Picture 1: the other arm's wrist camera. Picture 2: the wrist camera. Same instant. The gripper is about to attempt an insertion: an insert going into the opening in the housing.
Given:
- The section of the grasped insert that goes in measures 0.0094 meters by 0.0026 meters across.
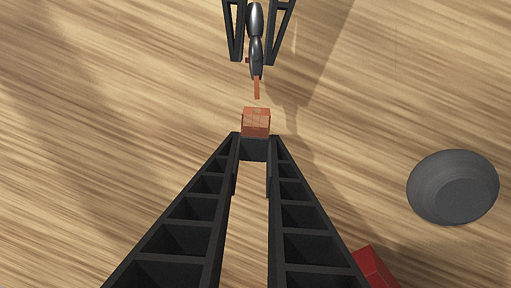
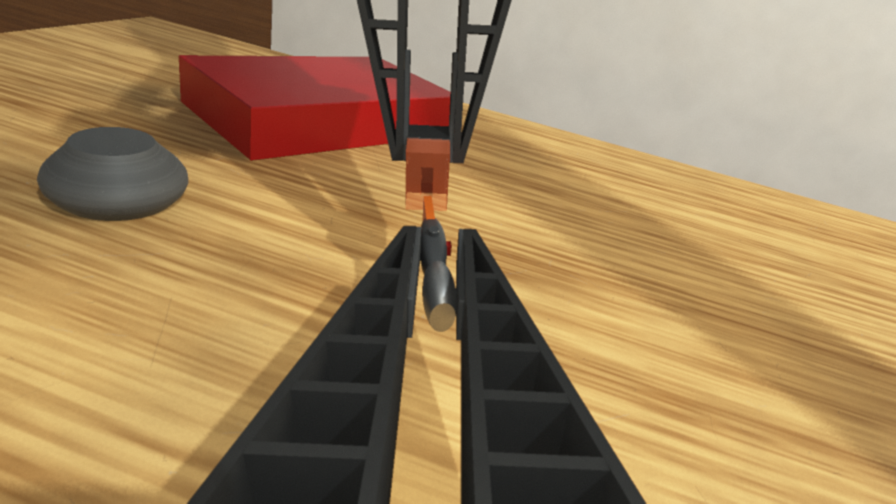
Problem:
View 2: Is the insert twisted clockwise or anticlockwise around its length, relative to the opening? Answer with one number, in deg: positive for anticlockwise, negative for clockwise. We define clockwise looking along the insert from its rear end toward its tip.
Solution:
0
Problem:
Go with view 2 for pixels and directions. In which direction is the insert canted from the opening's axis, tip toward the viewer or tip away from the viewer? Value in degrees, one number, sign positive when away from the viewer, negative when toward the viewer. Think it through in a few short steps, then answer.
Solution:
If it were straight, the insert would be seen about 30° from end-on
It's seen about 39° from end-on
Its rear end leans 39 - 30 = 9° away from the viewer, so its tip points toward the viewer
=> -9
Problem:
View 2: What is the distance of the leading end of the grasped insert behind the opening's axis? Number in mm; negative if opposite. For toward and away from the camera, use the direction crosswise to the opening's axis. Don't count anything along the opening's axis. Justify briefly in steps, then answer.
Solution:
View 2: tip at (426, 206), opening at (427, 182)
View 1: tip at (257, 99), opening at (256, 110)
Let g be the gap along the axis, d the offset away from view 2's camera, and s the offset to the right in view 2
s ≈ 0.2 mm
In view 2 it looks 7.8 mm out along the axis: 0.46 g + 0.89 d = 7.8
In view 1 it looks 5.9 mm out along the axis: 0.98 g + 0.19 d = 5.9
Solving: g = 4.8 mm, d = 6.3 mm
=> 6.3
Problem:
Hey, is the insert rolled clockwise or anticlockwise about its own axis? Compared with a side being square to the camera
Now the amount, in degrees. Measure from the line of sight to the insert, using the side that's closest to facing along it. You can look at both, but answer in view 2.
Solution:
Clockwise, 8°
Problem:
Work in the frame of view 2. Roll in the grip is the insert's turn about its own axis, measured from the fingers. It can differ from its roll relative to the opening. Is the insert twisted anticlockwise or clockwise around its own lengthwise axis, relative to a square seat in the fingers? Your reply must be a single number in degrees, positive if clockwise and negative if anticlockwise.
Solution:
1
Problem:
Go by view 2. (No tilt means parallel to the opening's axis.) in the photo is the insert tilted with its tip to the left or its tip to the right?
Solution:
left
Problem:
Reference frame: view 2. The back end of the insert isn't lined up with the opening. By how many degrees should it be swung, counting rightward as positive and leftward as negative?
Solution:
-6°
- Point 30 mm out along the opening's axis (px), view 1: (261, 49)
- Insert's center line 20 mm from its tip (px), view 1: (256, 60)
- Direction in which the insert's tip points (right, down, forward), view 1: [0.03, 0.99, 0.14]
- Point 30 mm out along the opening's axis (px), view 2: (425, 232)
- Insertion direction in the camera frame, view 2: [-0.02, -0.57, 0.82]
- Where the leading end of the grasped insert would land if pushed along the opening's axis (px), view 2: (427, 199)
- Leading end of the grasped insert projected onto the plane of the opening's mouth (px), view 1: (256, 108)
